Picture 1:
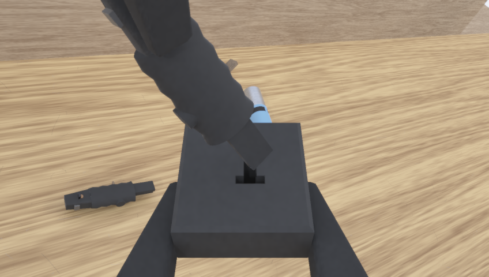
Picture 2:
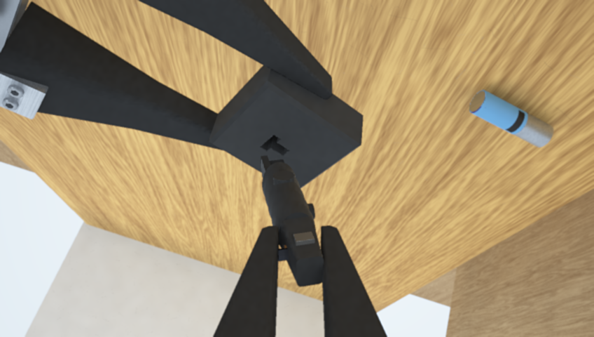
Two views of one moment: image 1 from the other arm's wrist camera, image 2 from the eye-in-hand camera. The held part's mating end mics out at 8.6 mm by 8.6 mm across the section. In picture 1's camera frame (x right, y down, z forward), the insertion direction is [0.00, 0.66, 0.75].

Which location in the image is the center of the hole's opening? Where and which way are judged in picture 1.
(250,171)
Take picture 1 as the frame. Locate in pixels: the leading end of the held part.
(255,155)
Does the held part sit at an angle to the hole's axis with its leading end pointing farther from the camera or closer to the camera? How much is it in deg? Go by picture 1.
closer, 1°
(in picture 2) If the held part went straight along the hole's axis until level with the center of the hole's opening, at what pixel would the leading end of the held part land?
(275,150)
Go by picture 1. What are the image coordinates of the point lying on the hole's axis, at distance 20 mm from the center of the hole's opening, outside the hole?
(250,129)
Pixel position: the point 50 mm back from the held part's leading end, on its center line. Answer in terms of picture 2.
(298,238)
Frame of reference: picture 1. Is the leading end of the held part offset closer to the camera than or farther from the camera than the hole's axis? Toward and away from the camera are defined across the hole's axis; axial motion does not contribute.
farther
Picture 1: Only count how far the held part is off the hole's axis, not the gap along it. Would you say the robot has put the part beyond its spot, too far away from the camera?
Yes
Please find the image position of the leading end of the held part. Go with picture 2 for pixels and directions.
(272,164)
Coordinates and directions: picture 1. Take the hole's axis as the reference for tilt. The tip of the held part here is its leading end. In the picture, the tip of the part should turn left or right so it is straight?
left
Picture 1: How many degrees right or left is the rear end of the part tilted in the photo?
29° left.
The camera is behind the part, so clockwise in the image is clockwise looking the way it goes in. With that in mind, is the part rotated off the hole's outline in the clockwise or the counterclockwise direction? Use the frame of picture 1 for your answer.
It's rotated off in the counterclockwise direction.
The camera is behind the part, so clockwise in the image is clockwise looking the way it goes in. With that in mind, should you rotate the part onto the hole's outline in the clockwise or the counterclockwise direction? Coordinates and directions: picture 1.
Rotate it in the clockwise direction.
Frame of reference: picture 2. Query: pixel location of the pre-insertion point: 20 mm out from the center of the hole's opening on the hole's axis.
(267,186)
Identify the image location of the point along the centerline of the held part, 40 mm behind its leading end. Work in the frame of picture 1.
(181,61)
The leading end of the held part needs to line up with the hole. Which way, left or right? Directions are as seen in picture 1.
left
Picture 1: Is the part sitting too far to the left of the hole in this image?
No
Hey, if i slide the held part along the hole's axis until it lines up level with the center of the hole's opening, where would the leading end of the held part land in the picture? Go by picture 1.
(255,169)
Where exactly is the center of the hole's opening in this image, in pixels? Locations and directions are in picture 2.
(276,147)
